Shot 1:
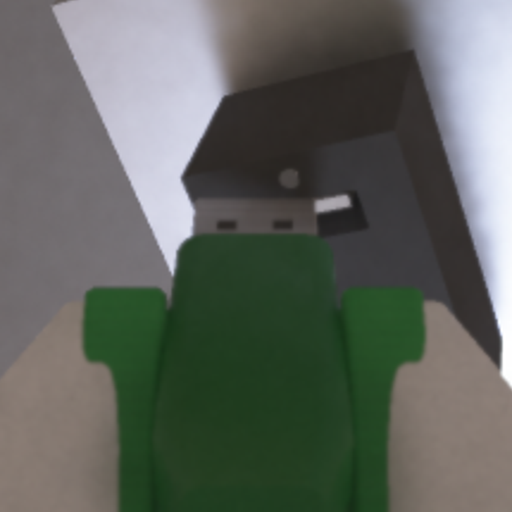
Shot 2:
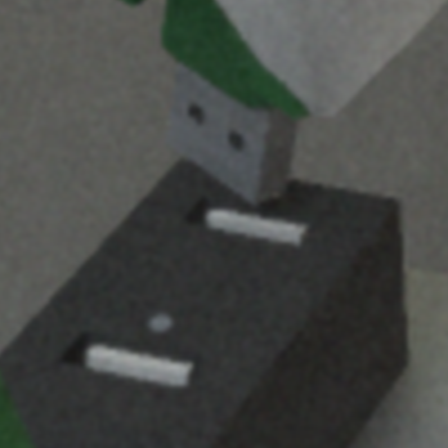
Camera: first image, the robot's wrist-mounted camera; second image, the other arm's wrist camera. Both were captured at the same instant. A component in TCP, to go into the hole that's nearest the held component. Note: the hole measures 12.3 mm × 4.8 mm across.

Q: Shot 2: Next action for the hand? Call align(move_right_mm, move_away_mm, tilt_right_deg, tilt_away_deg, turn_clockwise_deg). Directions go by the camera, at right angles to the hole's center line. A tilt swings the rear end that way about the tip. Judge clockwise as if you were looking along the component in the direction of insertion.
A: align(1.9, -4.6, -11, 6, -19)
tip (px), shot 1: [255, 218]
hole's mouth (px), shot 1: [306, 220]
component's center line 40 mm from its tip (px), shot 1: [253, 477]
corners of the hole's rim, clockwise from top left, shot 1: [243, 212], [356, 189], [370, 228], [259, 250]
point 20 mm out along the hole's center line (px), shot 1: [268, 337]
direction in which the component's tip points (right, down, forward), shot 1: [0.00, -0.48, 0.88]
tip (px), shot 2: [226, 166]
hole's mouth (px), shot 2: [251, 219]
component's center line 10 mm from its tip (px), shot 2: [239, 81]
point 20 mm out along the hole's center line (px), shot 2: [234, 34]
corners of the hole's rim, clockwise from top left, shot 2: [203, 195], [322, 218], [300, 244], [180, 221]
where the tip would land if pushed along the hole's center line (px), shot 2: [229, 195]
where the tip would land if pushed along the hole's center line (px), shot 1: [261, 201]

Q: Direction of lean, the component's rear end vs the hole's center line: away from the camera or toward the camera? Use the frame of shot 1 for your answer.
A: toward

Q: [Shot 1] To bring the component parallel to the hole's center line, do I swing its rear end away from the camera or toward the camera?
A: away
